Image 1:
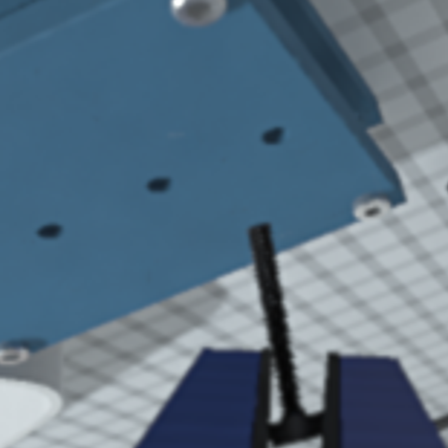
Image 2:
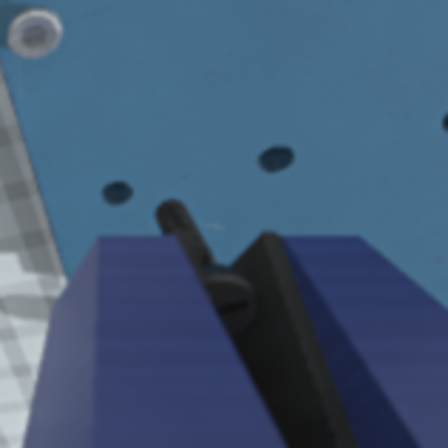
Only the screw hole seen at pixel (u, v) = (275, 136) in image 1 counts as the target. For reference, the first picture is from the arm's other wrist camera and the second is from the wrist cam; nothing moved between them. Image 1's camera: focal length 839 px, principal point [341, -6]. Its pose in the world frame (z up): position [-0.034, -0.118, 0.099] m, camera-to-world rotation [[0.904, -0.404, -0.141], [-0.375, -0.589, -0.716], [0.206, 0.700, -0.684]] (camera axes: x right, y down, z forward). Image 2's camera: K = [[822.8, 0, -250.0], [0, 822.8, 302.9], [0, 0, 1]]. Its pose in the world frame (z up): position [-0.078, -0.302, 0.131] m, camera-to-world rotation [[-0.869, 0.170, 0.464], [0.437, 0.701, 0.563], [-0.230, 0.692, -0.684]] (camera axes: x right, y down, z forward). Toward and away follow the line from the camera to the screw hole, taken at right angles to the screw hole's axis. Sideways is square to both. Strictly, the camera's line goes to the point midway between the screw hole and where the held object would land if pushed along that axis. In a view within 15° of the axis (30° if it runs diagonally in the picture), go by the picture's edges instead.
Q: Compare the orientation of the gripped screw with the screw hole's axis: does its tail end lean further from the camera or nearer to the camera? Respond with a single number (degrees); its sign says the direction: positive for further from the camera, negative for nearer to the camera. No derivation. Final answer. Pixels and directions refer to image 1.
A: 18
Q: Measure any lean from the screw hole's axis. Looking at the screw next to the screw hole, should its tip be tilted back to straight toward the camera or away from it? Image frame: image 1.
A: Its tip should be tilted back away from the camera.
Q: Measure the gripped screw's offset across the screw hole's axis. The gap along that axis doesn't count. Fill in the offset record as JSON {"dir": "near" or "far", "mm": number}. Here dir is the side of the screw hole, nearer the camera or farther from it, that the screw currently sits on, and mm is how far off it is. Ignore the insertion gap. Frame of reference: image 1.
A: {"dir": "far", "mm": 5.8}
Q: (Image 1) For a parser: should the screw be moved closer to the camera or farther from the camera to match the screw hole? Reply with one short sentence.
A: It should be moved closer to the camera.
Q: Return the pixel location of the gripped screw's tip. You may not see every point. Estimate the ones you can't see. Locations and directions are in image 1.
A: [258, 226]
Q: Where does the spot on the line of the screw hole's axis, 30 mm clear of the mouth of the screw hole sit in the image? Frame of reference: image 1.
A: [310, 323]
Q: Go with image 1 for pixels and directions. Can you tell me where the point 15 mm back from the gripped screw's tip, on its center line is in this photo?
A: [277, 330]
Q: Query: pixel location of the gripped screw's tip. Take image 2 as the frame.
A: [170, 212]
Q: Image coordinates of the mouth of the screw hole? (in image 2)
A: [116, 193]
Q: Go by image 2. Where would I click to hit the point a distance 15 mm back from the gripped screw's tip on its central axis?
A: [192, 255]
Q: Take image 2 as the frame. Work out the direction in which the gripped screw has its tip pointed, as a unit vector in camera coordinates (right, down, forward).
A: [0.27, -0.44, 0.86]
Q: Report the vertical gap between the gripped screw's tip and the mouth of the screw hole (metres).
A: 0.0114
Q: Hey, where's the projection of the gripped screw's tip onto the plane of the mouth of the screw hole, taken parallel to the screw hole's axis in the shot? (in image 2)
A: [160, 162]
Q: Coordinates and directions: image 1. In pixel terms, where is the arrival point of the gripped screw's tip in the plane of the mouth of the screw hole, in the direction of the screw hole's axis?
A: [248, 162]
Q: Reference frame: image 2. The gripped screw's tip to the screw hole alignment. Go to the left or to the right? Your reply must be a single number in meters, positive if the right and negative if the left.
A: -0.0063
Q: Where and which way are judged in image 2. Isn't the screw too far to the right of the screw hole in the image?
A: Yes
